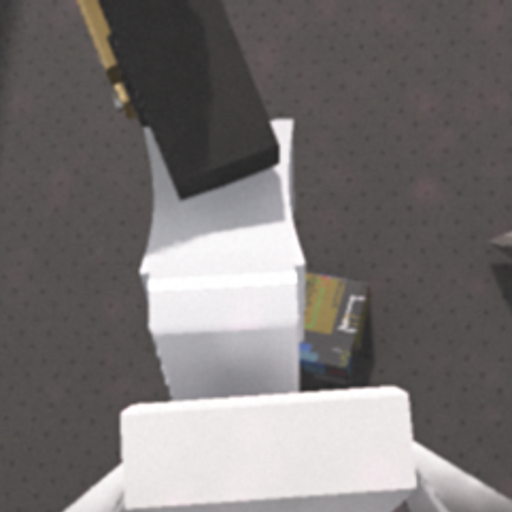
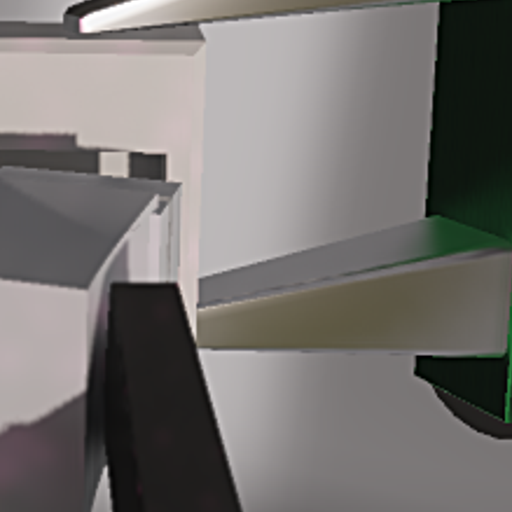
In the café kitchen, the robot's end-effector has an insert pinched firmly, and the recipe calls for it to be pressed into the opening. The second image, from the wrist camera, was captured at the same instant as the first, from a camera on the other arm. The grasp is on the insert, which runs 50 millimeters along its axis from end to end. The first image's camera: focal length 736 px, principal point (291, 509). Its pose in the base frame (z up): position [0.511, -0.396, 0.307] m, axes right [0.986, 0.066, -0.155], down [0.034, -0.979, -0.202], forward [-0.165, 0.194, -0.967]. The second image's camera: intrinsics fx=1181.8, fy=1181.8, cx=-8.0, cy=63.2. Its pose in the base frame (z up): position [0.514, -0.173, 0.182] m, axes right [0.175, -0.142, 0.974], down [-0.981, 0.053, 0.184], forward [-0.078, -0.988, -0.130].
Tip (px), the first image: (230, 369)
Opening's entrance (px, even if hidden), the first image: (235, 424)
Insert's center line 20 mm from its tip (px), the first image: (227, 284)
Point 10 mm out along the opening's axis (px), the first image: (231, 373)
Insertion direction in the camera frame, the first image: [0.07, 0.99, -0.14]
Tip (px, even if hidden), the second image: (91, 258)
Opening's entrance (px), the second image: (78, 234)
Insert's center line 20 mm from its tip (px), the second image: (52, 308)
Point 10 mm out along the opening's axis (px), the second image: (77, 257)
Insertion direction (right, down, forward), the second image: [0.09, -0.19, 0.98]
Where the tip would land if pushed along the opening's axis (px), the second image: (91, 235)
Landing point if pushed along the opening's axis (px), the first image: (233, 421)
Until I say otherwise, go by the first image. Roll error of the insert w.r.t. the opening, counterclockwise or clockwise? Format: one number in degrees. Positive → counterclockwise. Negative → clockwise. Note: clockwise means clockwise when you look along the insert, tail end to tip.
0
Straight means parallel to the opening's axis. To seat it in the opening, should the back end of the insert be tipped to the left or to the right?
left
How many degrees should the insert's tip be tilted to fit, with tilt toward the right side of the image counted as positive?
2°
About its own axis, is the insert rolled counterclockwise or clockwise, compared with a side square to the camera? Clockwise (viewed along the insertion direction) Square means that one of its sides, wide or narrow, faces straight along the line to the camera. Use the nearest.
Clockwise
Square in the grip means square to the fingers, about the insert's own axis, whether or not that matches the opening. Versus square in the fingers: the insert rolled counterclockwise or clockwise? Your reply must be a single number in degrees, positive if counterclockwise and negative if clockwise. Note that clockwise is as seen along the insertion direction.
0
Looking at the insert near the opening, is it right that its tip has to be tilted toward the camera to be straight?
No
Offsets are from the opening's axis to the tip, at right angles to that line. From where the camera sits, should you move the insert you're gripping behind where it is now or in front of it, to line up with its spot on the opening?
Behind
